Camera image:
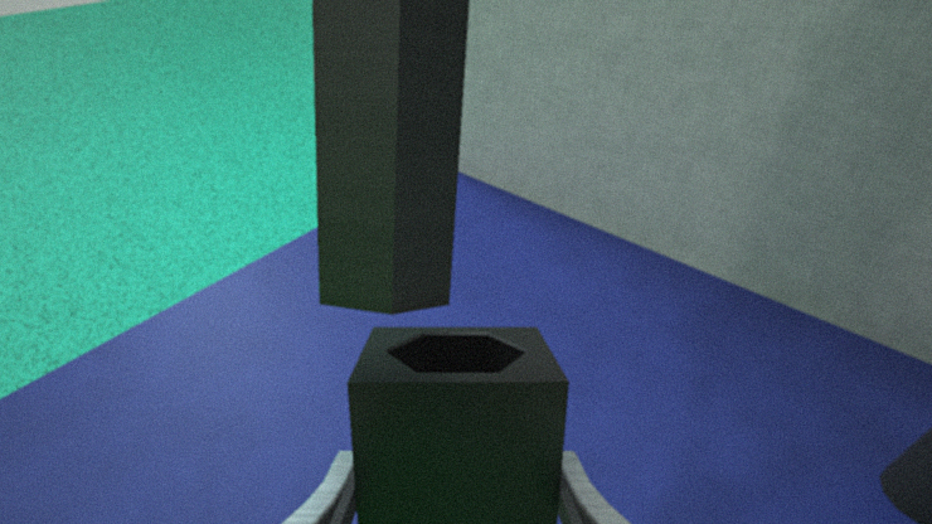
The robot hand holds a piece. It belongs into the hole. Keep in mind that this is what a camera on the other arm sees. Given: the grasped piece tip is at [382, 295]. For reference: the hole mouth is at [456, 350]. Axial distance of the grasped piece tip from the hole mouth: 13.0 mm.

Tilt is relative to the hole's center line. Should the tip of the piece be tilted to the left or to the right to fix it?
The tip should be tilted to the right.
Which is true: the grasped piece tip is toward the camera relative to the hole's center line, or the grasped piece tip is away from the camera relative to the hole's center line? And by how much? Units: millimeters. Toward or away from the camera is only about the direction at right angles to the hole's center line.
1.5 mm away
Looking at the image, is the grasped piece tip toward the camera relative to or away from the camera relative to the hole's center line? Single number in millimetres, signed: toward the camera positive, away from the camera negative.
-1.5
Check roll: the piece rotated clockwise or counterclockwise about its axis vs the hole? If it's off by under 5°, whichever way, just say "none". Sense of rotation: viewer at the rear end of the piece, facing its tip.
clockwise
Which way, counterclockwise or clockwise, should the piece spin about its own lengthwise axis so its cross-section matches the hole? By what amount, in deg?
17° counterclockwise
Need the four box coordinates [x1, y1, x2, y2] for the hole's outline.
[390, 332, 522, 372]
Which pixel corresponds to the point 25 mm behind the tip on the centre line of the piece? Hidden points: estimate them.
[384, 181]
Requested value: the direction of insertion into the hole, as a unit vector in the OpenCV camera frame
[-0.01, 0.94, 0.34]
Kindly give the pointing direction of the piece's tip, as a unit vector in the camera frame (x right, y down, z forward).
[-0.07, 0.93, 0.35]
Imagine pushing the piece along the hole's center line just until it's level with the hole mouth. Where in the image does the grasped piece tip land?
[384, 349]
